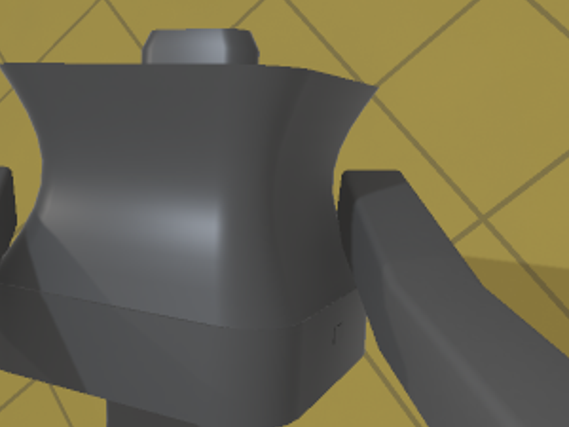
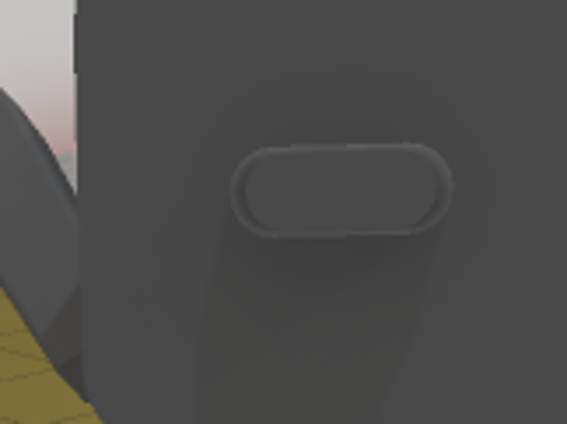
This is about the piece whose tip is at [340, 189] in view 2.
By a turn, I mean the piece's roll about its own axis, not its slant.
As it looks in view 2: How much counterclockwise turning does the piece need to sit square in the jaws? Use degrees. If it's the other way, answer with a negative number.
+29.7
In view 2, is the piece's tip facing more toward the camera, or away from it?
toward
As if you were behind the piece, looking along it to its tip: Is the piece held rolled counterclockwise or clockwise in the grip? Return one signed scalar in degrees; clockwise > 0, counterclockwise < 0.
-29.7
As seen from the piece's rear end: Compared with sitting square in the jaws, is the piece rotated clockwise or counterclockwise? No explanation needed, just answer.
counterclockwise
